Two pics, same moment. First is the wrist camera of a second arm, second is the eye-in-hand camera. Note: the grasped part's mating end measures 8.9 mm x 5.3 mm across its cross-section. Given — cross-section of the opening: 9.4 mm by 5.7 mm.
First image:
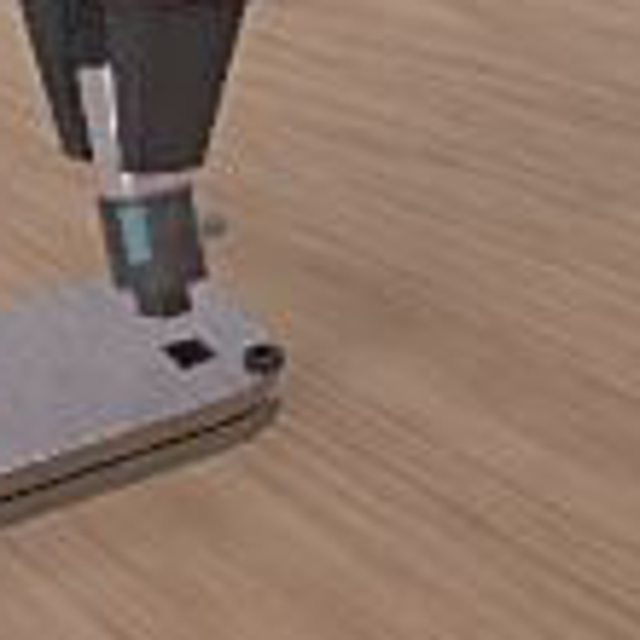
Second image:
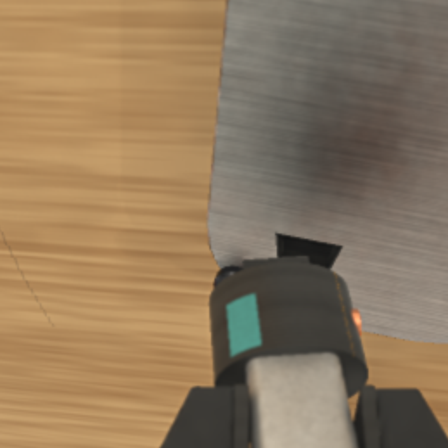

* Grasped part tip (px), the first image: [167, 313]
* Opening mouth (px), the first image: [189, 352]
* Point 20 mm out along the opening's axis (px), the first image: [173, 236]
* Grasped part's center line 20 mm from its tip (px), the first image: [142, 184]
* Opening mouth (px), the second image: [305, 255]
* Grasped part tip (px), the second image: [274, 271]
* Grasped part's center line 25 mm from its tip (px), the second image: [297, 421]
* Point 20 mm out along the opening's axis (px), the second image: [287, 350]
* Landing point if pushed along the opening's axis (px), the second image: [284, 228]
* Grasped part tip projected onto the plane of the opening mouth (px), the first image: [175, 370]
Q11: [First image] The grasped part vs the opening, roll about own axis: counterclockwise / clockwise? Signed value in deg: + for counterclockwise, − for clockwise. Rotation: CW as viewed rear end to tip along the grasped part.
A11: 6
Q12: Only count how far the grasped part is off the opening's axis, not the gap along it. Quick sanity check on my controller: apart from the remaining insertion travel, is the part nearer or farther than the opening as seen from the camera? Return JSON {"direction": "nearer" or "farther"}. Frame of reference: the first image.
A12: {"direction": "nearer"}
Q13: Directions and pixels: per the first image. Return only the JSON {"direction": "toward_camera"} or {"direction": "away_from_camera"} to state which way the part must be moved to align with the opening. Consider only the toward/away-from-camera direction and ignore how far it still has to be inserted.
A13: {"direction": "away_from_camera"}
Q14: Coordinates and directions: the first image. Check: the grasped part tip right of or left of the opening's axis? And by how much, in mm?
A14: Left, 2.6 mm
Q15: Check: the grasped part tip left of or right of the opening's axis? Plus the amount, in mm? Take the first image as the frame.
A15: Left, 2.6 mm
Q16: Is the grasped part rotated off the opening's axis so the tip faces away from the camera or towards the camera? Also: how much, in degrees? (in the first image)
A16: Towards, 15°
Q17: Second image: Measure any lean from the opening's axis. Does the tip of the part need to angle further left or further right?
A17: Further right
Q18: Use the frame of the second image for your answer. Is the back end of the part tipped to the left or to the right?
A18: right
